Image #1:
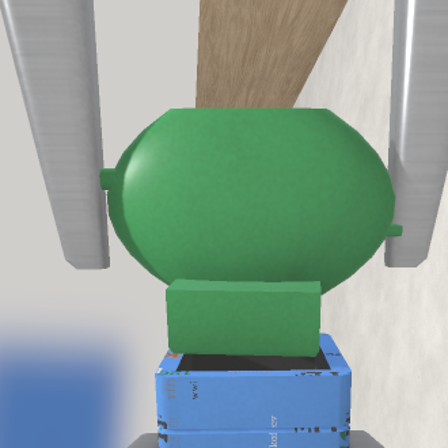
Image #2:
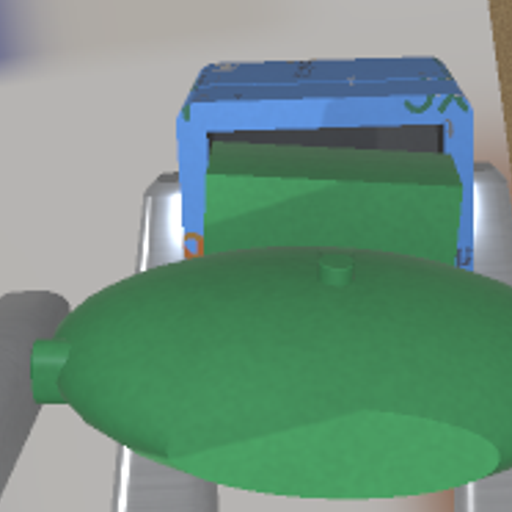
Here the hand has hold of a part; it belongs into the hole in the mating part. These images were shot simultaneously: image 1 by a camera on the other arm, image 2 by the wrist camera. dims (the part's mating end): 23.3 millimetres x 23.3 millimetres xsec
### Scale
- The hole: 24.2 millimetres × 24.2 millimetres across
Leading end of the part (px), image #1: (250, 333)
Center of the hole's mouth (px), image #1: (253, 351)
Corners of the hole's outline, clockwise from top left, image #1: (191, 337), (315, 336), (331, 369), (175, 371)
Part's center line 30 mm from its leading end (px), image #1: (249, 150)
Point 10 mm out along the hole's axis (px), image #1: (253, 295)
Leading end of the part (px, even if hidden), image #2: (325, 252)
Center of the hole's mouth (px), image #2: (329, 241)
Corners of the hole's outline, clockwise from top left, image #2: (206, 131), (444, 123), (446, 344), (219, 354)
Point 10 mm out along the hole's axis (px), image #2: (331, 274)
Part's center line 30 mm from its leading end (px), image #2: (333, 410)
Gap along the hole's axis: 0.3 cm
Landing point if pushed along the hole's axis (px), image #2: (325, 242)
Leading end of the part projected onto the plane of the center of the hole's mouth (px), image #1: (250, 352)

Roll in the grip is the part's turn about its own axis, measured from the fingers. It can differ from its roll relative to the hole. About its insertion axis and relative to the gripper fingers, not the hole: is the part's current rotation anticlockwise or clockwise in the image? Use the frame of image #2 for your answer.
clockwise

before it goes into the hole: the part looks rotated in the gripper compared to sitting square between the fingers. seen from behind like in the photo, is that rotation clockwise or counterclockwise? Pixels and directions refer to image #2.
clockwise

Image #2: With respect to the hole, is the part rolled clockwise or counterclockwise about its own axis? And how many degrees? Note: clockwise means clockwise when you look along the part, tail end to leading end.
Clockwise, 5 degrees

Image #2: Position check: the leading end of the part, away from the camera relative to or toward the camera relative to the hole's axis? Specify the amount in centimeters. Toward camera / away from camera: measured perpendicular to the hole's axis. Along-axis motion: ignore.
0.0 cm

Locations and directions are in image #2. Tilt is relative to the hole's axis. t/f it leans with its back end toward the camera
false

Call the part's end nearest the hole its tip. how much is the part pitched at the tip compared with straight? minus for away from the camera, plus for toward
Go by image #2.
+5°
